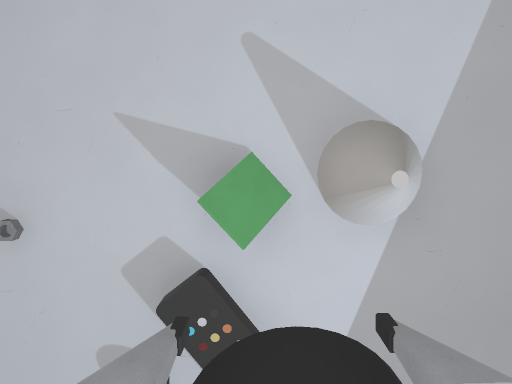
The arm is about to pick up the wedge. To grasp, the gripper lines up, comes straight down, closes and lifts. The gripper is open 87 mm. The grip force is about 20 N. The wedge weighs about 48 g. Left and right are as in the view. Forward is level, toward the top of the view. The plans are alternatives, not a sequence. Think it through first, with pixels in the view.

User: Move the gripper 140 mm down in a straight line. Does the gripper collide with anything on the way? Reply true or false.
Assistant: Path of the gripper's tip: [282, 323] to [272, 246]
Height above the table: 124 mm to -17 mm
After 124 mm, a finger hits the table at [211, 248].
Answer: true

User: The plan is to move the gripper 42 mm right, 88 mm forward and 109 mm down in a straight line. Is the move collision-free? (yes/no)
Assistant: Path of the gripper's tip: [282, 323] to [330, 141]
Height above the table: 124 mm to 14 mm
After 86 mm, a finger hits the cone at [395, 188].
Answer: no
